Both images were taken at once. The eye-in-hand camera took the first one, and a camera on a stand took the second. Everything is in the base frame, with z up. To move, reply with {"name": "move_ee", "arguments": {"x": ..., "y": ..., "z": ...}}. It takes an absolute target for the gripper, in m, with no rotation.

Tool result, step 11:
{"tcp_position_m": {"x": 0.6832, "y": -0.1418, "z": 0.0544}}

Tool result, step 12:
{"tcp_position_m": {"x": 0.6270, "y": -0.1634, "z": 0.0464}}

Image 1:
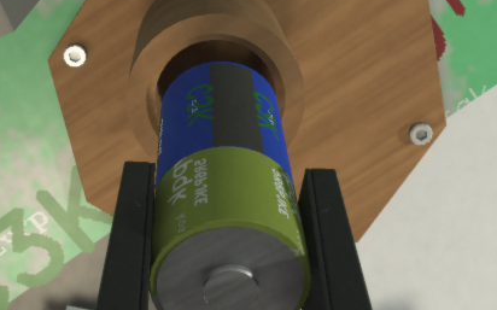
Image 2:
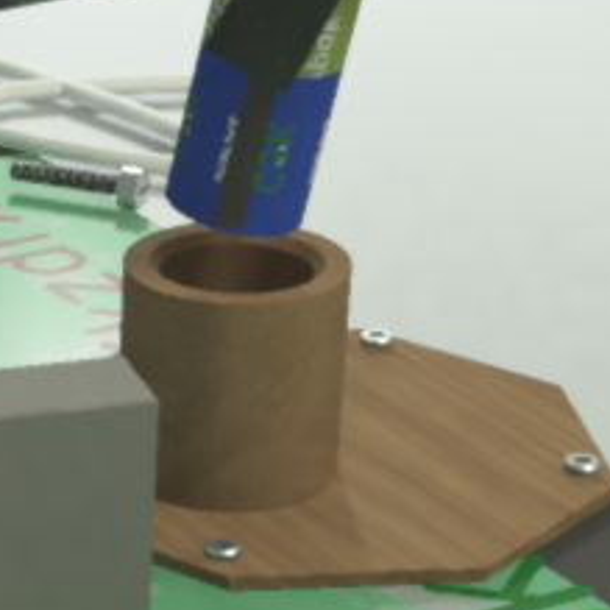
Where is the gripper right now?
{"x": 0.6270, "y": -0.1634, "z": 0.0464}
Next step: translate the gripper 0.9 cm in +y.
{"name": "move_ee", "arguments": {"x": 0.6270, "y": -0.1544, "z": 0.0464}}
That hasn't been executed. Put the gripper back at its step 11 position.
{"name": "move_ee", "arguments": {"x": 0.6832, "y": -0.1418, "z": 0.0544}}
